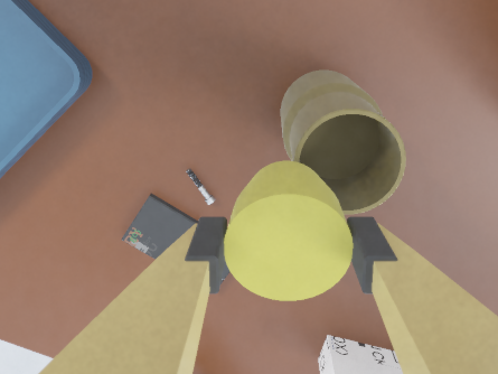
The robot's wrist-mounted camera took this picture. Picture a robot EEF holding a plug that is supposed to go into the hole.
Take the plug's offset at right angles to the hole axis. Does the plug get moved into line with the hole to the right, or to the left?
right
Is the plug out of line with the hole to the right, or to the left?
left
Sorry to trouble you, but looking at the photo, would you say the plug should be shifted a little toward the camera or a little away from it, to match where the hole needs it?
toward
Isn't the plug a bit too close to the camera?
No
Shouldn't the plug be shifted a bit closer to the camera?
Yes
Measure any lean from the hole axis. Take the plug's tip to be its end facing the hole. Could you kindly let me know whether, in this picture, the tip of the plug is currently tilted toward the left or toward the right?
The tip is tilted toward the right.
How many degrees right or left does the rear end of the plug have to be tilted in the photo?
3° right.
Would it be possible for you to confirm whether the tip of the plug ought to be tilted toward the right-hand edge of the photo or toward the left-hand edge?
It ought to be tilted toward the left-hand edge.
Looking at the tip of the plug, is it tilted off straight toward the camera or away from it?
Toward
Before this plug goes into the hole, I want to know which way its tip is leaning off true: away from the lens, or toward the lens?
Toward the lens
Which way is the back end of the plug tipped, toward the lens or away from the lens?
Away from the lens
